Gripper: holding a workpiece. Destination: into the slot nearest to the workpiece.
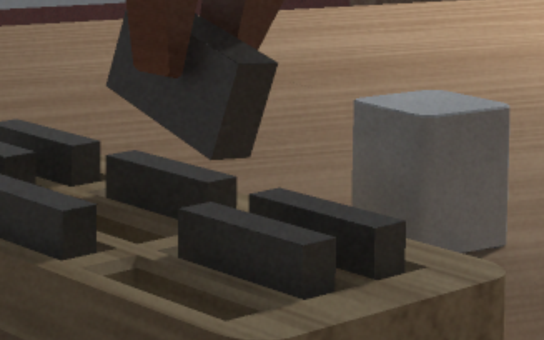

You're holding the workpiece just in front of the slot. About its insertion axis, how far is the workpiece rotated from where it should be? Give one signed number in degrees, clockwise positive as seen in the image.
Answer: +5°
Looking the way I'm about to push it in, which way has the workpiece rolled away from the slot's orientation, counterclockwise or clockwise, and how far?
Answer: Clockwise, 5°.
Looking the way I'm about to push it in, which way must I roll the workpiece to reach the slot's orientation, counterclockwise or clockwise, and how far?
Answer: Counterclockwise, 5°.
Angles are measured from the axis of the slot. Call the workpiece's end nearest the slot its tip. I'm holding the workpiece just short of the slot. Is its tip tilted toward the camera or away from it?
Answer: Away from the camera.
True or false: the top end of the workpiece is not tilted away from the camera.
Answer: True
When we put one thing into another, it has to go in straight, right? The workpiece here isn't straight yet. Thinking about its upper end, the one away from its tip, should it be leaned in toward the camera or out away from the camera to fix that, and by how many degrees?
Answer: Out away from the camera, 10 degrees.
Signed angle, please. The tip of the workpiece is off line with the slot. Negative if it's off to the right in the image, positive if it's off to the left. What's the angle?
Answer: 14°
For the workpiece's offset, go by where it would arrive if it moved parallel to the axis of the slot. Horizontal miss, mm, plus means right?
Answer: -1 mm
